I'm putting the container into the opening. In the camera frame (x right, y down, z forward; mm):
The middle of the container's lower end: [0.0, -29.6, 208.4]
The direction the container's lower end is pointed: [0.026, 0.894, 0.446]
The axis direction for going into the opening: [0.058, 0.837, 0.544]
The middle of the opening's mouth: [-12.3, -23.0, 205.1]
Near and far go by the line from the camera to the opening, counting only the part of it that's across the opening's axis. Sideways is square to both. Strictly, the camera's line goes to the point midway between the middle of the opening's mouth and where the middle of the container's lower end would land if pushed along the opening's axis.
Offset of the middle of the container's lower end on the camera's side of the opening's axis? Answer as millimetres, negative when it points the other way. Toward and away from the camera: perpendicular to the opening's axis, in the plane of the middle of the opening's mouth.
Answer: -6

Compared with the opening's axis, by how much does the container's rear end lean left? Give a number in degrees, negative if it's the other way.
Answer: -2

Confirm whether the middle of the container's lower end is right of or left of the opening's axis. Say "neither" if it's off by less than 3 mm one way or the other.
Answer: Right

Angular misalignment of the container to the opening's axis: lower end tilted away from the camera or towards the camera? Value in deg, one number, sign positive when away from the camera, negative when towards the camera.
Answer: -6
